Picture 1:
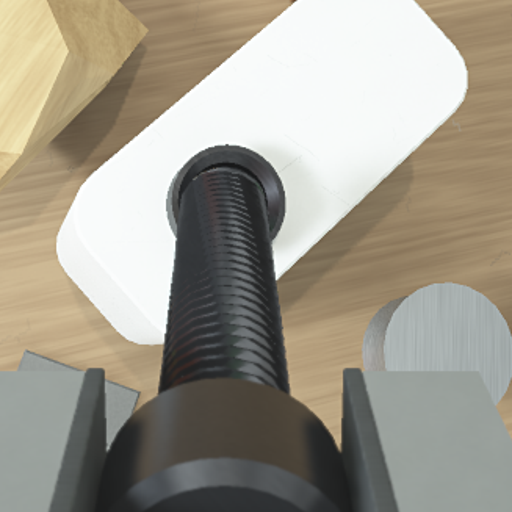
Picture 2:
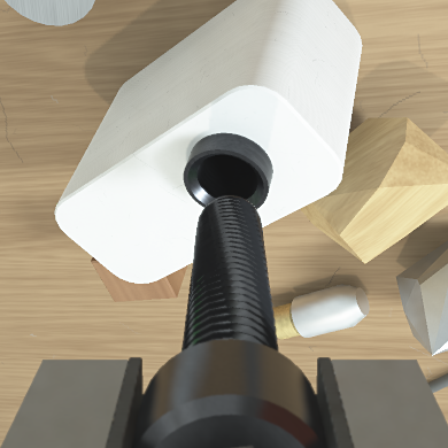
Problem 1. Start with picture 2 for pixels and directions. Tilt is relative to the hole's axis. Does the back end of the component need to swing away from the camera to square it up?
Yes
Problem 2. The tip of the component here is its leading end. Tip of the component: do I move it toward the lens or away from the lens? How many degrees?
Toward the lens, 29°
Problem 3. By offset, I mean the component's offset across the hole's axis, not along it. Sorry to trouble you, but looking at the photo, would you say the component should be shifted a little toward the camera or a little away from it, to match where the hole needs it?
away
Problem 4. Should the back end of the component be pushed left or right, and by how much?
Left, 5°
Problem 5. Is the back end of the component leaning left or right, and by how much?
Right, 5°
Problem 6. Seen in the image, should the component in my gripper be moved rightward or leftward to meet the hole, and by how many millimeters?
Leftward, 4.1 mm
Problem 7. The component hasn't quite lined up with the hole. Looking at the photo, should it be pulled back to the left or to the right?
It should be pulled back to the left.
